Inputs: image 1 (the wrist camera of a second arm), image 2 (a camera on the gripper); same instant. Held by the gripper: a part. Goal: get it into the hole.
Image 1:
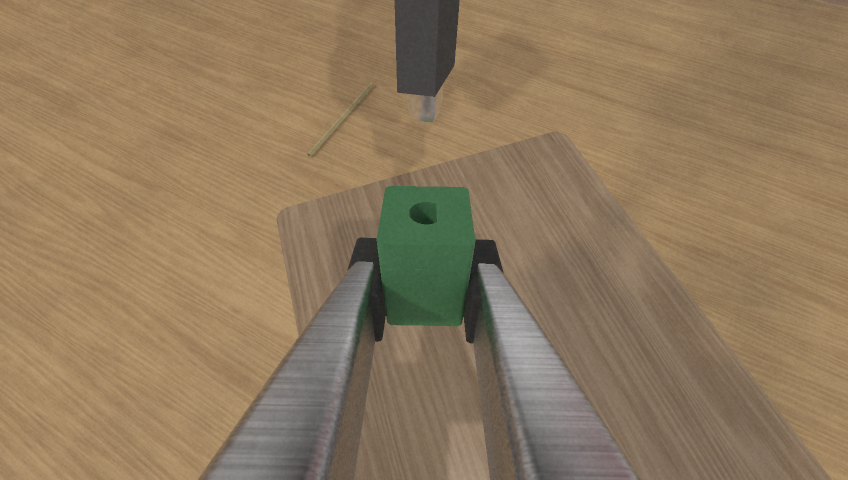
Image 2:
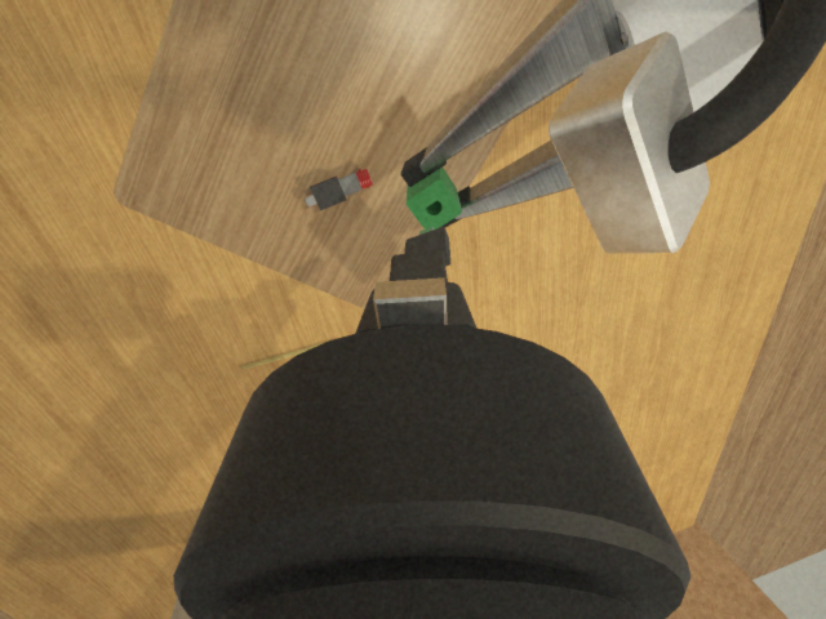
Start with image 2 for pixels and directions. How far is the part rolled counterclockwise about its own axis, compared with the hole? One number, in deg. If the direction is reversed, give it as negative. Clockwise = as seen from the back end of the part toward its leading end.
-13

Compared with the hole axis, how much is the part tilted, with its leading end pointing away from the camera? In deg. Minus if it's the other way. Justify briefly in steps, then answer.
Leading end at (427, 231)
10 mm back along its center line: (427, 242)
If it were straight, that would be at (428, 242)
The difference has a component of 0.0 px towards the camera
At about 1.99 px/mm, that's 0.0 / 1.99 = 0.0 mm
Its back end leans asin(0.0 / 10) = 0° that way
Answer: 0

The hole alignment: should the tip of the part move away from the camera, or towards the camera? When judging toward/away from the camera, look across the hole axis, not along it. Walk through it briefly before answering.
Image 2: leading end at (427, 231), hole at (434, 207)
Image 1: leading end at (427, 115), hole at (426, 212)
Let g be the gap along the axis, d the offset away from image 2's camera, and s the offset to the right in image 2
s ≈ -3.9 mm
In image 2 it looks 10.6 mm out along the axis: 0.39 g + 0.92 d + 0.02 s = 10.6
In image 1 it looks 19.6 mm out along the axis: 0.77 g + 0.32 d - 0.55 s = 19.6
Solving: g = 21.7 mm, d = 2.4 mm
Answer: Towards

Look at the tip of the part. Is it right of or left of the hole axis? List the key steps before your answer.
Leading end at (427, 231), hole at (434, 207)
Gap along the axis ≈ 21.7 mm
Pushed straight in, it lands at (426, 212)
Its miss has a component of 7.5 px left
Scale that way ≈ 1.95 px/mm
Offset = 7.5 / 1.95 = 3.8 mm
Answer: Left

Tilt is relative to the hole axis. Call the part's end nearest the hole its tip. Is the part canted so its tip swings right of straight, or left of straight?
Right

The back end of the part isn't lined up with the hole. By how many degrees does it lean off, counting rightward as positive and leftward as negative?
-2°
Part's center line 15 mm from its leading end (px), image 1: (430, 29)
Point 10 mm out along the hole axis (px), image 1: (426, 177)
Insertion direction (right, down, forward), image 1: [-0.01, 0.72, 0.70]
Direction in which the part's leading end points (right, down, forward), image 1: [-0.02, 0.74, 0.68]
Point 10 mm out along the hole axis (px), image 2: (434, 216)
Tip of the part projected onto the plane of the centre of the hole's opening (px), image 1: (426, 201)

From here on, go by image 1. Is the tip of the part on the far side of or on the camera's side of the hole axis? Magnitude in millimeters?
Far side, 4.5 mm

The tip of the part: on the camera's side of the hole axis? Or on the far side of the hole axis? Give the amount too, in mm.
Far side, 4.5 mm
